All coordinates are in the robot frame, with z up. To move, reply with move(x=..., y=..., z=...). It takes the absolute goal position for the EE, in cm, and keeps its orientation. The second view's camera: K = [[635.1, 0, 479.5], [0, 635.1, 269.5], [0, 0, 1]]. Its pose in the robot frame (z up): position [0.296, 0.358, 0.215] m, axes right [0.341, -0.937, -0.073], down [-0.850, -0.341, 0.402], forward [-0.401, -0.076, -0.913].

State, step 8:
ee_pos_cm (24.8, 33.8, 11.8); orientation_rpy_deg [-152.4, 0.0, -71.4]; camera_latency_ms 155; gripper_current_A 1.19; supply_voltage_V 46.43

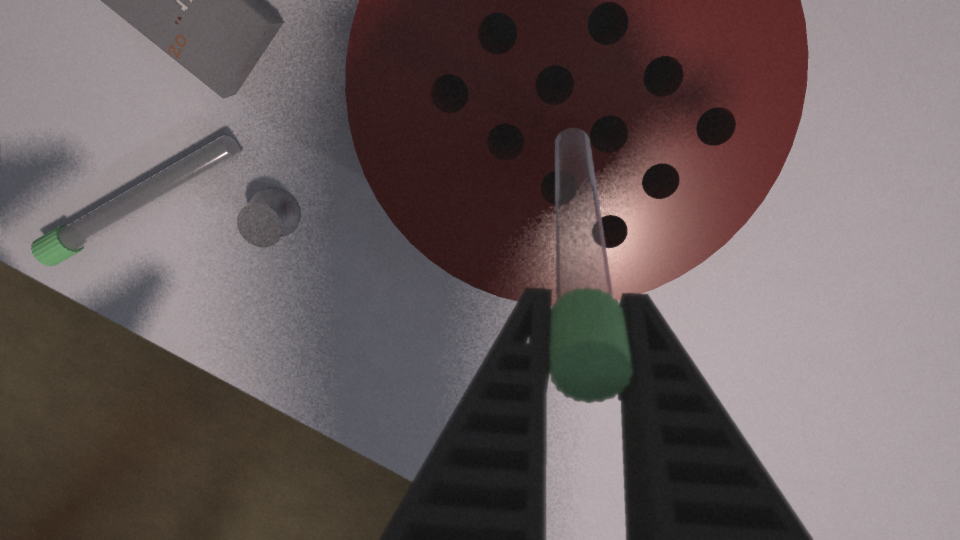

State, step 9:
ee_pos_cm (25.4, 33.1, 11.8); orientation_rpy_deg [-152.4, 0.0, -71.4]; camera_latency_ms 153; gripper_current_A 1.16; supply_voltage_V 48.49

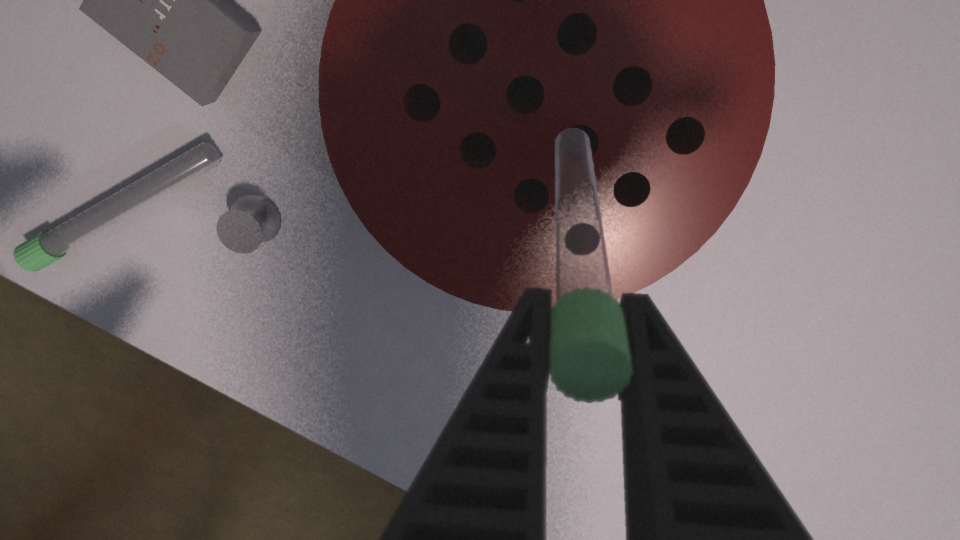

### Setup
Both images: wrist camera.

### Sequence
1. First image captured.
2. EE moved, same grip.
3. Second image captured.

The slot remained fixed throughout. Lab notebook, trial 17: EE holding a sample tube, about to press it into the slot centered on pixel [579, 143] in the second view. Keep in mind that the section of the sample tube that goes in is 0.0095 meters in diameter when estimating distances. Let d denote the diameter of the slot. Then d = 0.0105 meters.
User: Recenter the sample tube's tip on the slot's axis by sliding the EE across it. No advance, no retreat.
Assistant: move(x=25.3, y=32.8, z=11.8)
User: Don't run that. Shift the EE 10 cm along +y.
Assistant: move(x=25.4, y=43.1, z=11.8)
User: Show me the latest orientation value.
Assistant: [-152.4, 0.0, -71.4]
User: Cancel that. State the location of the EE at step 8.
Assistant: (24.8, 33.8, 11.8)
